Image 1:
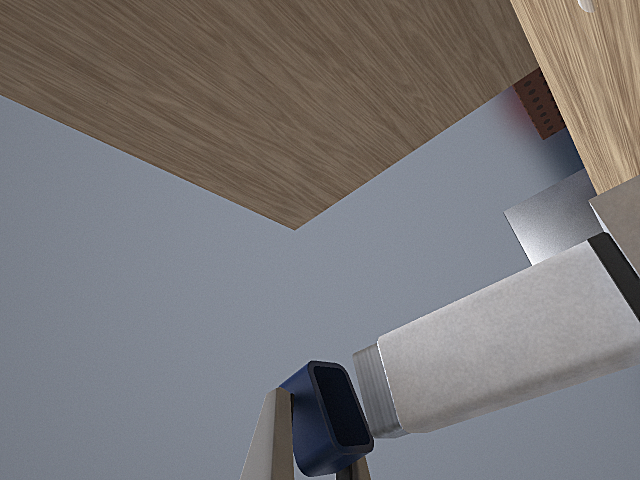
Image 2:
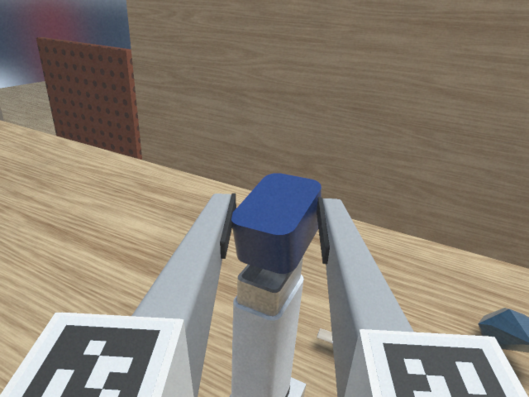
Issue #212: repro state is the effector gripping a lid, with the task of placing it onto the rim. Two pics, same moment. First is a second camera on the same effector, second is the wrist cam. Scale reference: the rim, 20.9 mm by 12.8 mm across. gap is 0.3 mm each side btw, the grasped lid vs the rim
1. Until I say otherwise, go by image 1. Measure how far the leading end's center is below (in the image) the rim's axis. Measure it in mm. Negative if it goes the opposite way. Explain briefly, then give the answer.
Leading end at (341, 404), rim at (375, 394)
Gap along the axis ≈ 9.8 mm
Pushed straight on, it lands at (370, 392)
Its miss has a component of 3.8 px toward the top of the picture
Scale that way ≈ 4.21 px/mm
Offset = 3.8 / 4.21 = 0.9 mm
=> -0.9
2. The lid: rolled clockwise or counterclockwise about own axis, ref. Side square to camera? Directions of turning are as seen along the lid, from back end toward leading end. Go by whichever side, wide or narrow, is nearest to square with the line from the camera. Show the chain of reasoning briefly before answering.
Across its leading end, its midline runs from (325, 361) to (359, 453)
Square to the camera, that would run from (315, 362) to (368, 448)
So it's rolled about 21° counterclockwise
=> Counterclockwise
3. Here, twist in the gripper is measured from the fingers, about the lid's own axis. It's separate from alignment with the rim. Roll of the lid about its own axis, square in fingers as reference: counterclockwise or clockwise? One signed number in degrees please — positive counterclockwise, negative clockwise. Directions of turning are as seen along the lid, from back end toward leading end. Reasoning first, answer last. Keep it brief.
Across its leading end, its midline runs from (325, 361) to (359, 453)
Square in the fingers, that would run from (338, 365) to (344, 450)
So it's rolled about 23° clockwise
=> -23
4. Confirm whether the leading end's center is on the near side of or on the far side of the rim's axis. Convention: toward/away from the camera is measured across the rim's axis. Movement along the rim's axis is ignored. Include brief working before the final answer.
Image 1: leading end at (341, 404), rim at (375, 394)
Image 2: leading end at (280, 238), rim at (271, 265)
Let g be the gap along the axis, d the offset away from image 1's camera, and s the offset downward in image 1
s ≈ -0.9 mm
In image 1 it looks 9.2 mm out along the axis: 0.87 g - 0.5 d = 9.2
In image 2 it looks 7.6 mm out along the axis: 0.79 g + 0.36 d - 0.49 s = 7.6
Solving: g = 9.7 mm, d = -1.5 mm
=> Near side
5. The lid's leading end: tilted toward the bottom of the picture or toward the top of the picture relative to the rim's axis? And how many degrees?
Up, 10 degrees
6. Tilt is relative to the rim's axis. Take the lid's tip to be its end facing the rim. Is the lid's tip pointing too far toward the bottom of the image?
No
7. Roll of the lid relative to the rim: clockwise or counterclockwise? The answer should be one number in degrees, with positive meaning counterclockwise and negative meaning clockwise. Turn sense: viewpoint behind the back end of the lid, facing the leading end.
-1
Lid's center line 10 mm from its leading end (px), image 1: (316, 421)
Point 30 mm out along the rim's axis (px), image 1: (290, 427)
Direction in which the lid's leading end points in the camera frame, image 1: [0.67, -0.63, -0.38]
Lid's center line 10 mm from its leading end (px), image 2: (278, 209)
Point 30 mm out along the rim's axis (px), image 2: (279, 170)
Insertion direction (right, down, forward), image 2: [-0.05, 0.88, 0.46]
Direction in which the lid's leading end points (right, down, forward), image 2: [0.07, 0.82, 0.57]
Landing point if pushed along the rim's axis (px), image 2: (277, 266)
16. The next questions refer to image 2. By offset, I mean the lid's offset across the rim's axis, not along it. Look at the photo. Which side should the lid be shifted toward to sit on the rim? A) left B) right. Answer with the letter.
A
